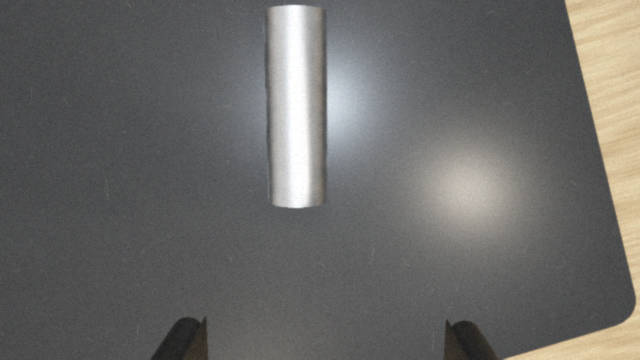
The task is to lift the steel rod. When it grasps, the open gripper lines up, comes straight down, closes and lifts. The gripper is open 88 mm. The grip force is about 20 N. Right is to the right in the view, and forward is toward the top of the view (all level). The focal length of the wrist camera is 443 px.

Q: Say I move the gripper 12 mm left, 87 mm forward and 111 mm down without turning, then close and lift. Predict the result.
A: It's held firmly, and lifts cleanly.

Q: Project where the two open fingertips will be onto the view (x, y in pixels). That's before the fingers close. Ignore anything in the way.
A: (231, 103) and (382, 104)
